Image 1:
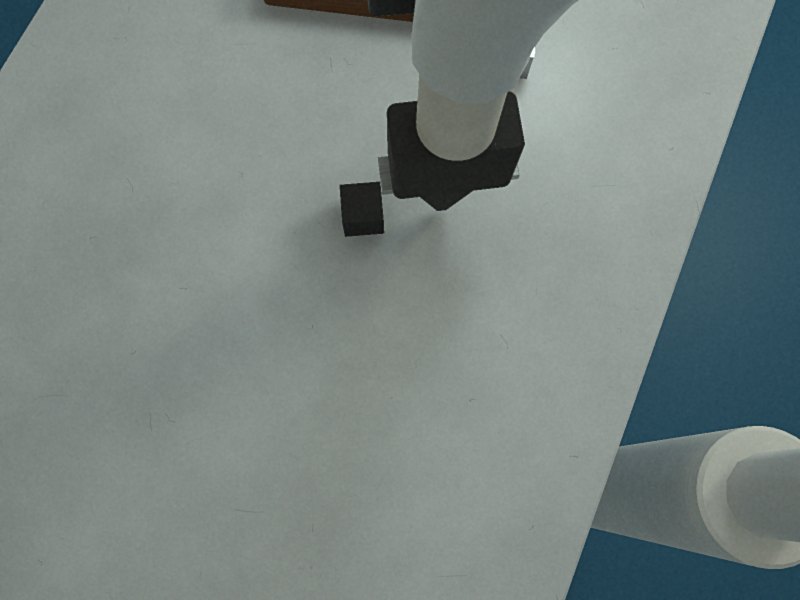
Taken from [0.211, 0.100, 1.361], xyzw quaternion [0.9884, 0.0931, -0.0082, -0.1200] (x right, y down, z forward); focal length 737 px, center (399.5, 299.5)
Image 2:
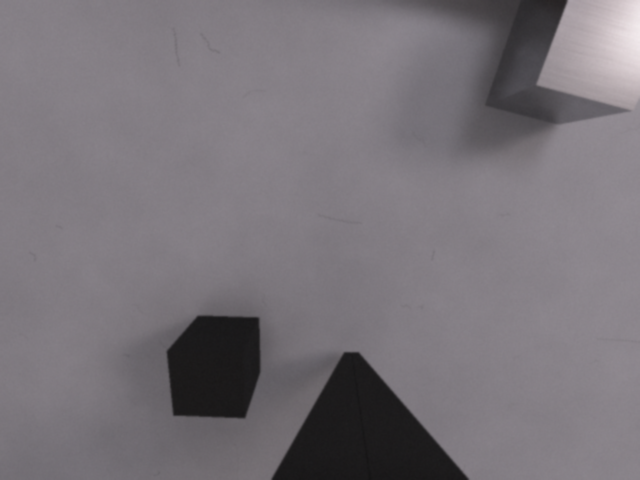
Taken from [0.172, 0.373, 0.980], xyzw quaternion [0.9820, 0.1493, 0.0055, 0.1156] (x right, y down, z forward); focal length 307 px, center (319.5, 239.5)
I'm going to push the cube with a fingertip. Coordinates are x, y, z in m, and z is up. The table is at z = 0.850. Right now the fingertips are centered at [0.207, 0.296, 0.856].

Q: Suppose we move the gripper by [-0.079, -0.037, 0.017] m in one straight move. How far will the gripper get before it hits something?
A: About 0.035 m
